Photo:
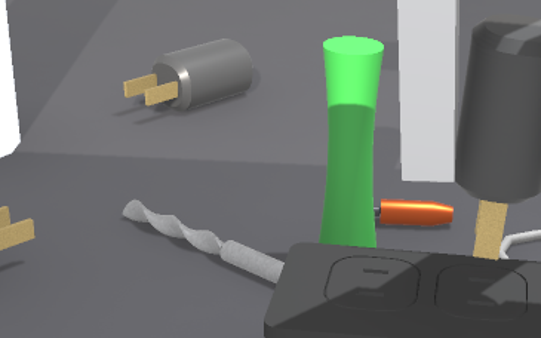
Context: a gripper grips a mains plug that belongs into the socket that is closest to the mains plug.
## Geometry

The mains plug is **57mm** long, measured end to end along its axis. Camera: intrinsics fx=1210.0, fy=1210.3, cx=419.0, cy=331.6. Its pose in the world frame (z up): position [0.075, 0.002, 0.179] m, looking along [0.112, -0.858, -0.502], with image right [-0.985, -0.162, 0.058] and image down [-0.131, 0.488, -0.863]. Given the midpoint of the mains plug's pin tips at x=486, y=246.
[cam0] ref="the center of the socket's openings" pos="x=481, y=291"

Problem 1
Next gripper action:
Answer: Tilt the mains plug's upper end 4° to the left, pivoting on its lower end. Shift the mains plug 3.1 mm away from the viewer. Then slide it straight in.
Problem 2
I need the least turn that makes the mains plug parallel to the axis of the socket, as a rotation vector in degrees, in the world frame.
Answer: [1, 4, 0]
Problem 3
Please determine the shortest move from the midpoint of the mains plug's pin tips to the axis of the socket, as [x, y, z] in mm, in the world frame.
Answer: [0.3, -3.1, 0.0]
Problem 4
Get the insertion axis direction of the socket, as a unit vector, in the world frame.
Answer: [0.00, 0.00, -1.00]
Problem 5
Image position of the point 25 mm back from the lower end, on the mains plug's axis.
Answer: x=501, y=154
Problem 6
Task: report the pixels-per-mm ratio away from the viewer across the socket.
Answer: 1.8
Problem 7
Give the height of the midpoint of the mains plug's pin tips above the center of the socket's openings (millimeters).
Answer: 14.7
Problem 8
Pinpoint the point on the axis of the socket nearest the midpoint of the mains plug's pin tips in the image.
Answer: x=486, y=240
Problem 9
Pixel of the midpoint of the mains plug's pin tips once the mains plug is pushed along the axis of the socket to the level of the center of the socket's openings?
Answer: x=481, y=297
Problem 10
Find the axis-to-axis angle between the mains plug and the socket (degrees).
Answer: 4
